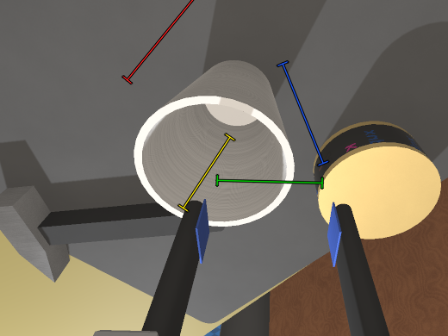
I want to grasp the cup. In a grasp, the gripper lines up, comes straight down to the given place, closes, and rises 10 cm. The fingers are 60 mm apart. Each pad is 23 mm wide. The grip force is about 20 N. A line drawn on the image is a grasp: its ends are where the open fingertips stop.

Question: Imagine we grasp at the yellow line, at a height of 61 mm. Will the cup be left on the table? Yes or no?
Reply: No
